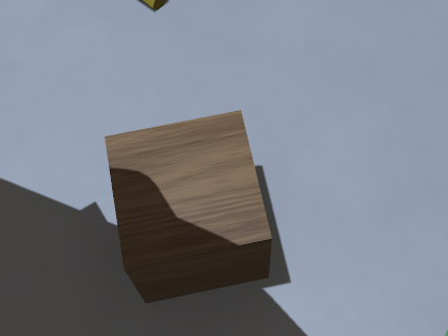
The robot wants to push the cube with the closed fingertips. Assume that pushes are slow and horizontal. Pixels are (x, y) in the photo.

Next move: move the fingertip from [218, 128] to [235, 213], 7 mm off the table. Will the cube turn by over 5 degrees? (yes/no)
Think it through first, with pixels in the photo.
In the photo, it goes mostly down.
The center of mass is at [191, 211]. Projected to the push's height, it's at [195, 227].
The push's line passes right of the center of mass.
Pushing down, right of the center of mass, turns it clockwise.
Answer: yes
